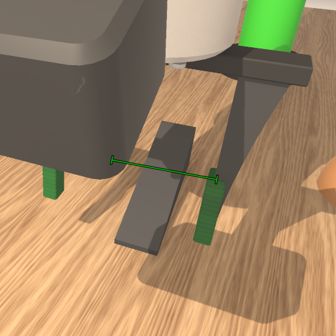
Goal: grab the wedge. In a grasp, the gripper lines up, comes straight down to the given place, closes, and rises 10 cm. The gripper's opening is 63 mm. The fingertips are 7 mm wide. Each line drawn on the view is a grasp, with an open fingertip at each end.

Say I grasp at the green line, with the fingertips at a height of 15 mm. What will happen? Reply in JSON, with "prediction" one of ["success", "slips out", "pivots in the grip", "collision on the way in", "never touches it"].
{"prediction": "success"}
